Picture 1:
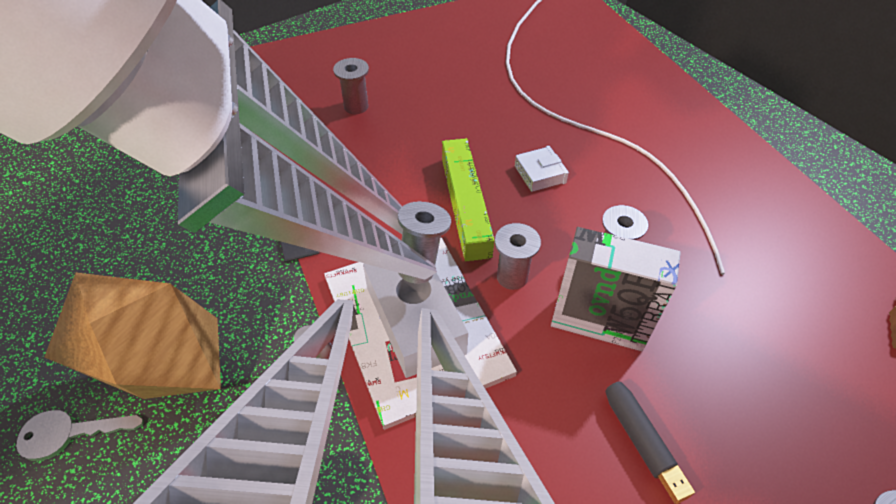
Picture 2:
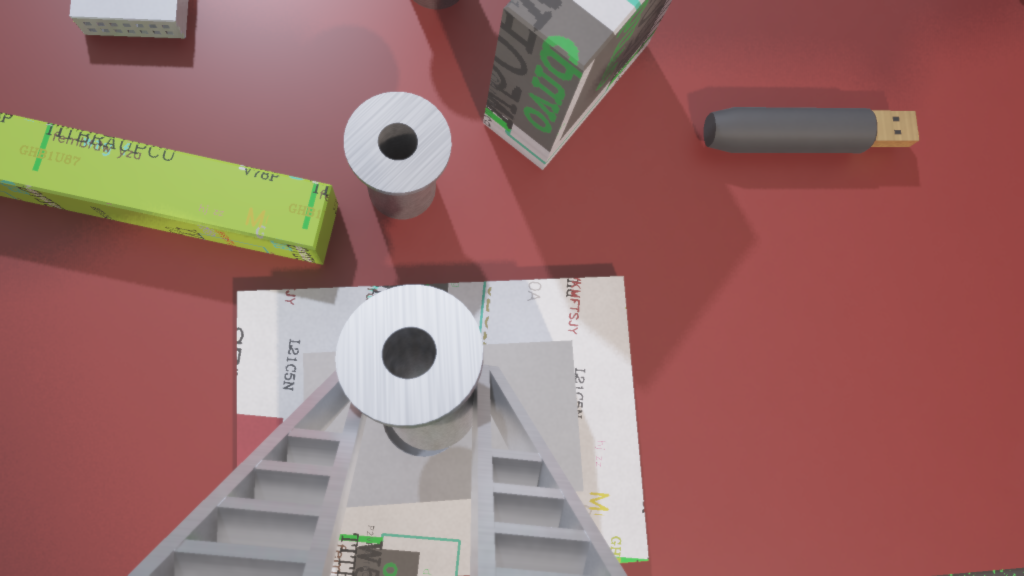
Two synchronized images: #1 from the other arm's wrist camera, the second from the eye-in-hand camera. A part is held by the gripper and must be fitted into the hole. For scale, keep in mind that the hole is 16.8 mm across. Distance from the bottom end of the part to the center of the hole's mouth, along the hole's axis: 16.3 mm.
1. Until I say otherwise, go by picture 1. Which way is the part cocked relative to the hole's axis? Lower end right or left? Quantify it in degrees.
10° left
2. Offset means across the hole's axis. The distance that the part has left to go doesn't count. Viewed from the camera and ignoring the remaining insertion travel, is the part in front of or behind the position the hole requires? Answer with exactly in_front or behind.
in_front
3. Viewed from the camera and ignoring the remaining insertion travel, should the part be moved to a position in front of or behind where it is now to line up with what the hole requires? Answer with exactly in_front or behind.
behind
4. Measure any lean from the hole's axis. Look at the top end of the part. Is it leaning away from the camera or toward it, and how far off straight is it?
Away from the camera, 11 degrees
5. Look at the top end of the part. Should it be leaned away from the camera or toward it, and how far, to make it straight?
Toward the camera, 11 degrees
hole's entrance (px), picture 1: [413, 289]
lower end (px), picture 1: [415, 270]
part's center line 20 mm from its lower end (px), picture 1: [421, 236]
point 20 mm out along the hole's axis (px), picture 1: [412, 263]
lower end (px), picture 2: [433, 405]
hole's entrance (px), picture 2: [423, 414]
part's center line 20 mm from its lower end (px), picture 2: [418, 373]
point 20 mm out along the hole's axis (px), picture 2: [423, 410]
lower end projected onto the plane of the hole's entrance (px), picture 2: [432, 410]
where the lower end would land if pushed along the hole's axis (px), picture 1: [416, 291]
